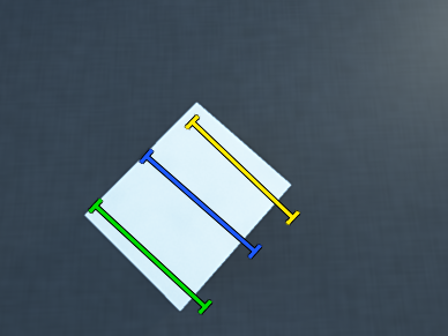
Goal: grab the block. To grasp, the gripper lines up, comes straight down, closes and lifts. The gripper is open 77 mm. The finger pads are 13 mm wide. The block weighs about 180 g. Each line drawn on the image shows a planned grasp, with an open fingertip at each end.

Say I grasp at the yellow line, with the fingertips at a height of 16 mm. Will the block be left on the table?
No.
